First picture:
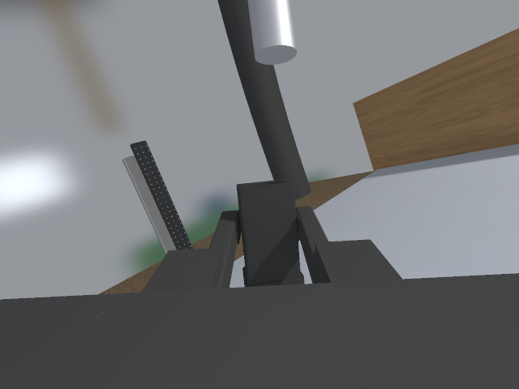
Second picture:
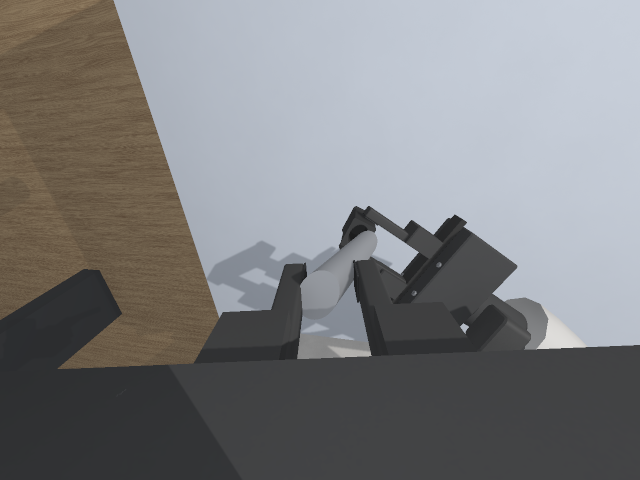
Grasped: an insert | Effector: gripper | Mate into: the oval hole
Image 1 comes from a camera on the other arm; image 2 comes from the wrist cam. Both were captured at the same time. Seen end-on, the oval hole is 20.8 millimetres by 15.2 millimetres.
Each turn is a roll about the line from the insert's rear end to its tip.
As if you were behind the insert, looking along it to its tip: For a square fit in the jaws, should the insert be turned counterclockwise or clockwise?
counterclockwise
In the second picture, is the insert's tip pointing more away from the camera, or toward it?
away
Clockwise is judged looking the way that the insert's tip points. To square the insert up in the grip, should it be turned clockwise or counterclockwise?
counterclockwise
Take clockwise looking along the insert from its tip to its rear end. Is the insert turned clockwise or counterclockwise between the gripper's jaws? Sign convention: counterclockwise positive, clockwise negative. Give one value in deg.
33
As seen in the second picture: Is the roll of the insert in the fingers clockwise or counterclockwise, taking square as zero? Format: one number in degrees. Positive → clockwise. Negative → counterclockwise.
33
